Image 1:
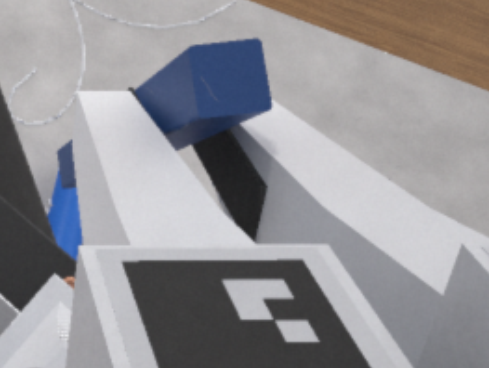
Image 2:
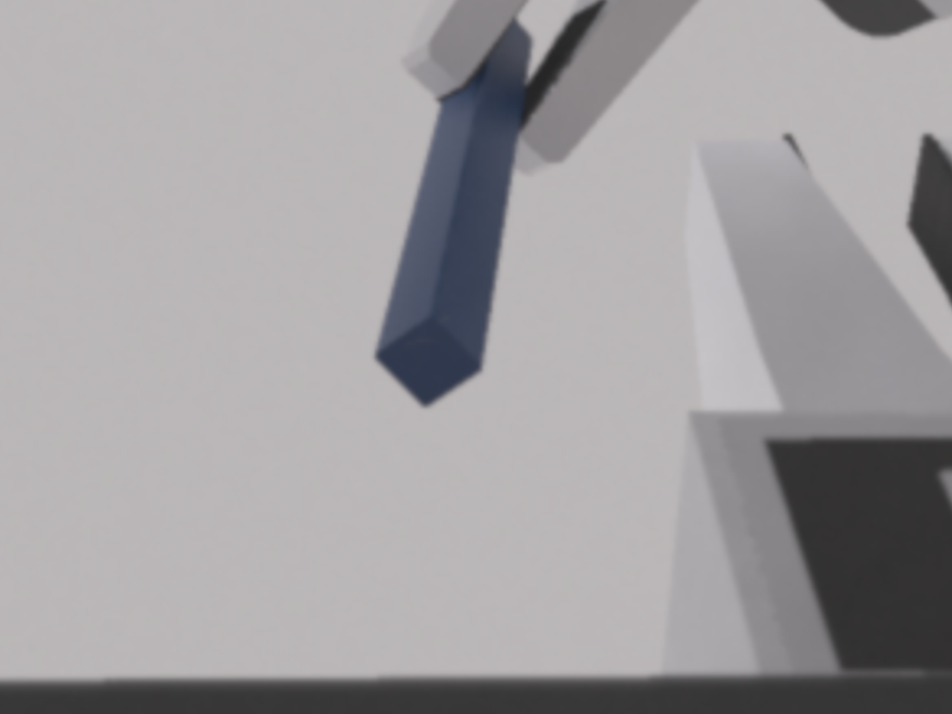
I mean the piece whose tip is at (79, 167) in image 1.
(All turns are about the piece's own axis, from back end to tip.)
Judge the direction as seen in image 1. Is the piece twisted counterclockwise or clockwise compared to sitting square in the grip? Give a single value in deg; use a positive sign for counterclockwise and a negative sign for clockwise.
6

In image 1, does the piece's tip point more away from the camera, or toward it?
Away

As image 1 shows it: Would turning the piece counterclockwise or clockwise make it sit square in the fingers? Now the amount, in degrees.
6° clockwise

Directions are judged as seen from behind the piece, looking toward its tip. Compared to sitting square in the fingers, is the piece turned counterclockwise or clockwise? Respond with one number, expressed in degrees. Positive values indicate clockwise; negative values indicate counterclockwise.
-6
